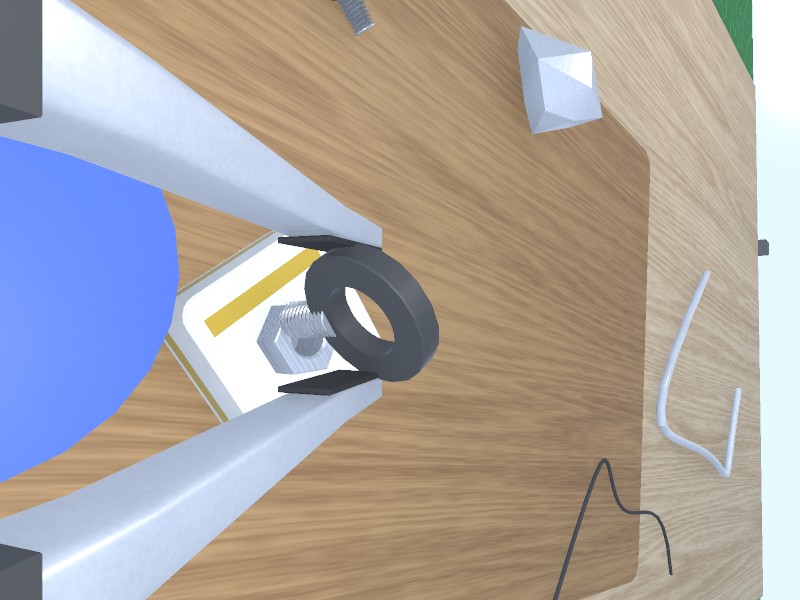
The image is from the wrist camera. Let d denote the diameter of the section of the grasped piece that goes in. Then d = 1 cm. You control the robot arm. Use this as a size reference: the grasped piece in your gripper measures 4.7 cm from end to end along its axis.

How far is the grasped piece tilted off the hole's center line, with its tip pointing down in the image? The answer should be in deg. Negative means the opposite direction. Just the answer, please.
0

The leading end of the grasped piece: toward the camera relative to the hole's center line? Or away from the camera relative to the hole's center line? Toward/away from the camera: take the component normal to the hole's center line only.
toward

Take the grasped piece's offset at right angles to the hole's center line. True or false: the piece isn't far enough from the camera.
True

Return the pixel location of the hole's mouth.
[309, 337]

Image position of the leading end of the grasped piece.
[293, 319]

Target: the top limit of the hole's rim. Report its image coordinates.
[309, 318]

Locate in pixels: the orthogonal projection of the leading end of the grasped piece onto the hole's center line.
[315, 337]

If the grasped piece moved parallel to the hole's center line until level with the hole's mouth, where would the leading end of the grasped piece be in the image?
[288, 320]
